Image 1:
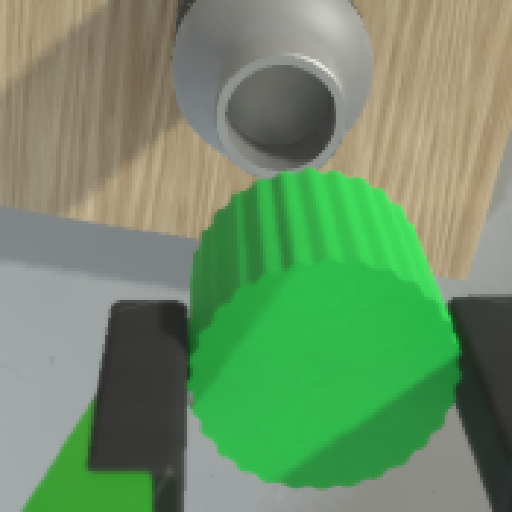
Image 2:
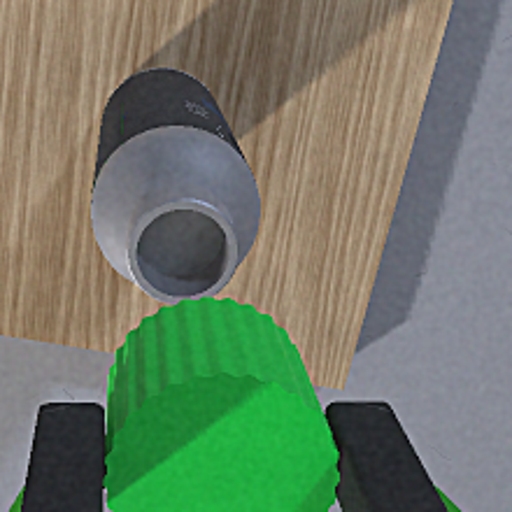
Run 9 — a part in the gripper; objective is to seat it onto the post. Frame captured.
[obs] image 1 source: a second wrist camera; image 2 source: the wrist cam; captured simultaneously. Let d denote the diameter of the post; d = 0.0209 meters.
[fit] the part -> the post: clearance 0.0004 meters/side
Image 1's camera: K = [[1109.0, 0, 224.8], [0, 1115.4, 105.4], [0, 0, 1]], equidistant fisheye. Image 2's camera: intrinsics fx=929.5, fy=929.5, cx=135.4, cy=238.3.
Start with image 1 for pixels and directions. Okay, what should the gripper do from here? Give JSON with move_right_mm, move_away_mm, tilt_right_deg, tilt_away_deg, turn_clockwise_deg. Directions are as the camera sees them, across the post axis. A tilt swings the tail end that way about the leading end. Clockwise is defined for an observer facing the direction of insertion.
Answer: {"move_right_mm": 0.0, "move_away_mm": 0.0, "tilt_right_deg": 0, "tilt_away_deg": 0, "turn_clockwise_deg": 0}
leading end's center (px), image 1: (307, 276)
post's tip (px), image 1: (281, 118)
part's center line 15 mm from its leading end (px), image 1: (319, 347)
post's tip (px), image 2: (182, 253)
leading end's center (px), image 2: (206, 388)
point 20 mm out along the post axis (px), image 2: (189, 294)
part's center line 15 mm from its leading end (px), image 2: (216, 449)
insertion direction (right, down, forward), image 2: [-0.01, -0.32, 0.95]
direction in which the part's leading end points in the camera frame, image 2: [-0.01, -0.32, 0.95]
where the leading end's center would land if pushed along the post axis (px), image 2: (183, 253)
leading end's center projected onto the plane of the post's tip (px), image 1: (281, 118)

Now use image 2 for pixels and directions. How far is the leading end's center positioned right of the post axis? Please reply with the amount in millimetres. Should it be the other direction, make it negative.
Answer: 0.0
